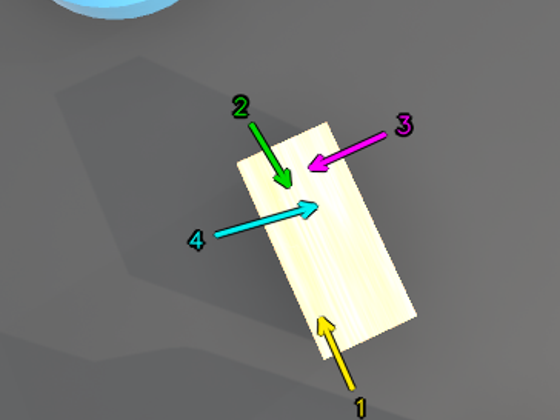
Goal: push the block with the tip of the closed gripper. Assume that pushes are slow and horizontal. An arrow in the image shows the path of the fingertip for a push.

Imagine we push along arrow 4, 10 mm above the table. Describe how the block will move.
It slides, and turns clockwise by about 40° (seen from above).
